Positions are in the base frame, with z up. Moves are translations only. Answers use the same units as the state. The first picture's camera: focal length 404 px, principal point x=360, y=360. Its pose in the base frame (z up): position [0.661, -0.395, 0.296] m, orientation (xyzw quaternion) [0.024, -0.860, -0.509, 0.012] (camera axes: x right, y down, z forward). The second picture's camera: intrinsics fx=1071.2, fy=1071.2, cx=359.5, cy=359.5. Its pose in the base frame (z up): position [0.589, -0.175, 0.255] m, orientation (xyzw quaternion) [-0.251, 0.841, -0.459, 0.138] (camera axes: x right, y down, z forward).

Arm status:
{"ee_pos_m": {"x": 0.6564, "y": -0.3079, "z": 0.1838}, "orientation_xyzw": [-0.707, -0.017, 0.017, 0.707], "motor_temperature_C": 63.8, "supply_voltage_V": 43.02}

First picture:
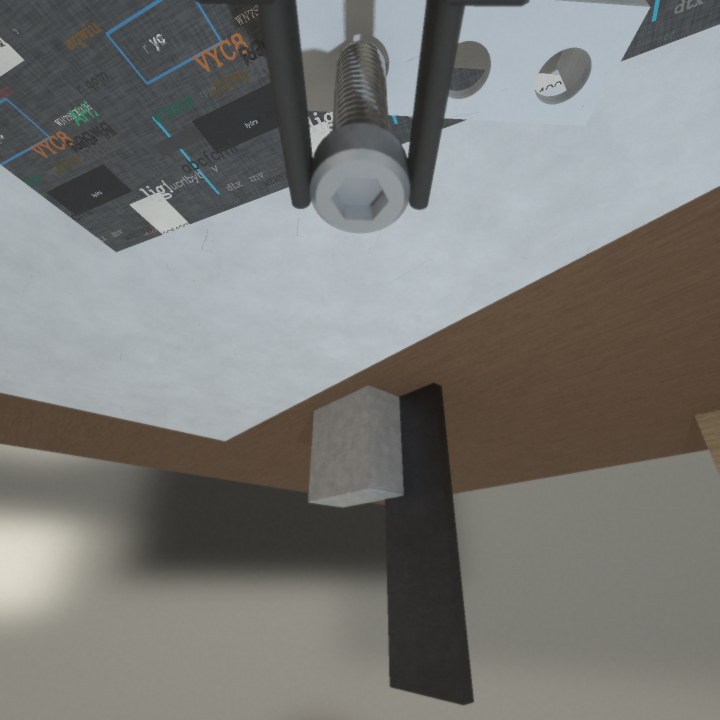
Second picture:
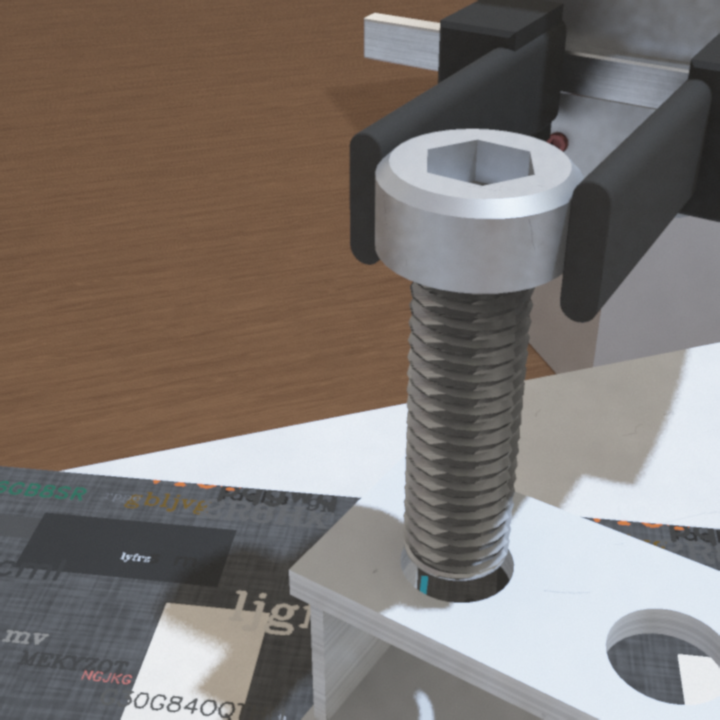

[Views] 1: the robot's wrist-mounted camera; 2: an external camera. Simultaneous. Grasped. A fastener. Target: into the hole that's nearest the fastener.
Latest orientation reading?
[-0.707, -0.017, 0.017, 0.707]
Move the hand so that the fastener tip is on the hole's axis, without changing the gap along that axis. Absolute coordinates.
{"x": 0.6556, "y": -0.3074, "z": 0.1838}
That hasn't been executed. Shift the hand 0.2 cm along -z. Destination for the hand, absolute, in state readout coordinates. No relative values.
{"x": 0.6564, "y": -0.3079, "z": 0.1818}
